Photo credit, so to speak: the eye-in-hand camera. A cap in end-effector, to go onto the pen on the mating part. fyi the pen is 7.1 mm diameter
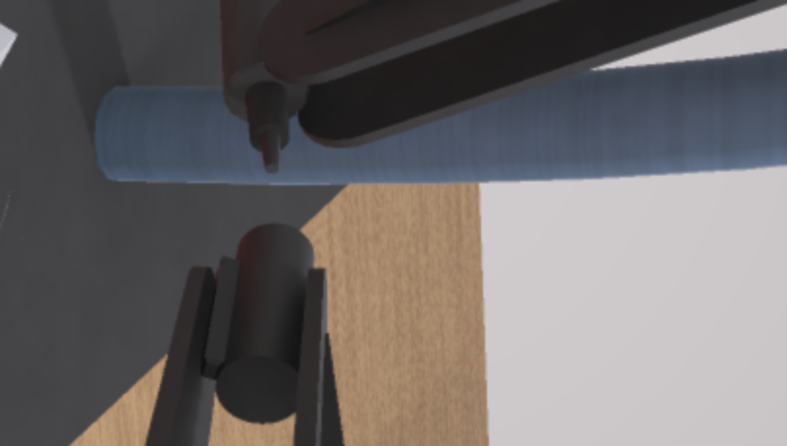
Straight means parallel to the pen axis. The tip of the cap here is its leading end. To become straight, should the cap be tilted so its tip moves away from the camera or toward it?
It should be tilted so its tip moves toward the camera.
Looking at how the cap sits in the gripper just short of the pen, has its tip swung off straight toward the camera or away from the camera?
Its tip has swung 13.6° away from the camera.
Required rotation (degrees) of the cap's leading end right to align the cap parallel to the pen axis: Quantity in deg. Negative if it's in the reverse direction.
-6.4
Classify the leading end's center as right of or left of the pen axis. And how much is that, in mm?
0 mm
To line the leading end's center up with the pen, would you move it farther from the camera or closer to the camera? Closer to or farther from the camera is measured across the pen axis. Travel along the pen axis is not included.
Farther
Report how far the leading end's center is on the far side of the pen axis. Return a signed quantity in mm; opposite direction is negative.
-3
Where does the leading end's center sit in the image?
[275, 253]
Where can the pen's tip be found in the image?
[272, 169]
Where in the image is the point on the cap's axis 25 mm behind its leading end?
[262, 373]
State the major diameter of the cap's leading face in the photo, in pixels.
78 px
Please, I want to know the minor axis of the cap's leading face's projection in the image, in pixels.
63 px
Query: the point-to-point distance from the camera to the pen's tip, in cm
20.1 cm
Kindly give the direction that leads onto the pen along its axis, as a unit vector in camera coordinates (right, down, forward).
[-0.10, -0.66, 0.74]
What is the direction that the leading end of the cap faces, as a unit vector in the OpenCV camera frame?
[0.02, -0.47, 0.88]
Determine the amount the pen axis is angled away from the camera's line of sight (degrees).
46.1°
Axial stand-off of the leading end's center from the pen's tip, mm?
20 mm
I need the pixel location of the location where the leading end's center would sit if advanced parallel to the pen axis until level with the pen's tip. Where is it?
[268, 155]
